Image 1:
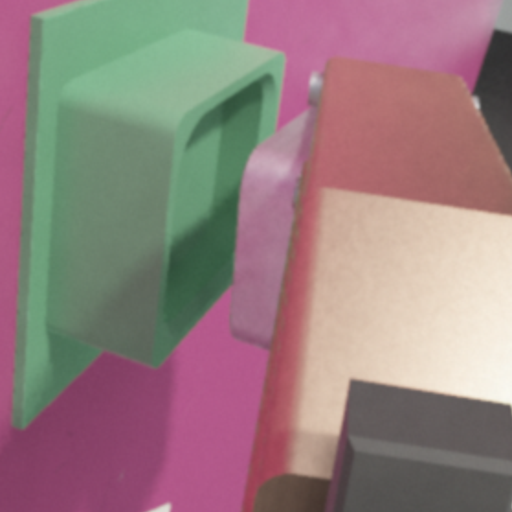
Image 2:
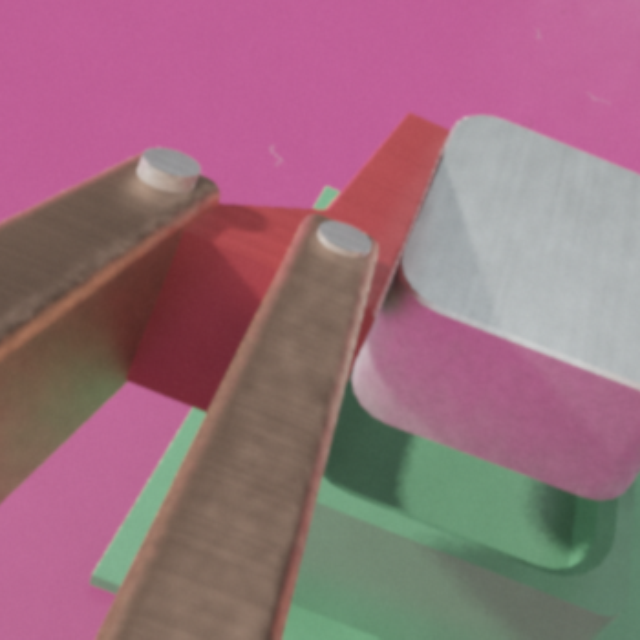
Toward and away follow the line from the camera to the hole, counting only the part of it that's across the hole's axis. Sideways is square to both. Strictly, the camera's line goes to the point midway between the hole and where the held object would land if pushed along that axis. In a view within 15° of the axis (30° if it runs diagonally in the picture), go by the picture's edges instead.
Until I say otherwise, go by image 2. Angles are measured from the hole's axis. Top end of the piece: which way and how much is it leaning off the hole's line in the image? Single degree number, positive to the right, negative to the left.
-2°
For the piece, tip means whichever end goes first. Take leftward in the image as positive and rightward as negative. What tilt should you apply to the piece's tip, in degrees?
2°
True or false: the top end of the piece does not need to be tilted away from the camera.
False
